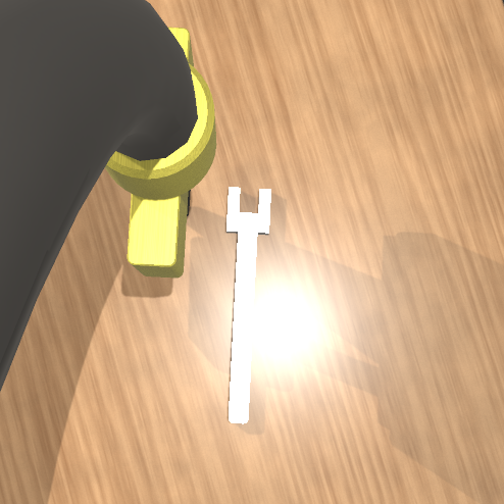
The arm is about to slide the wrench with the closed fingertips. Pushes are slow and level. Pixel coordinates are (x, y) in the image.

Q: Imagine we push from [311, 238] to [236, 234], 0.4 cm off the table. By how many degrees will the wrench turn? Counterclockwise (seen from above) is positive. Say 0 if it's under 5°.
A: 17
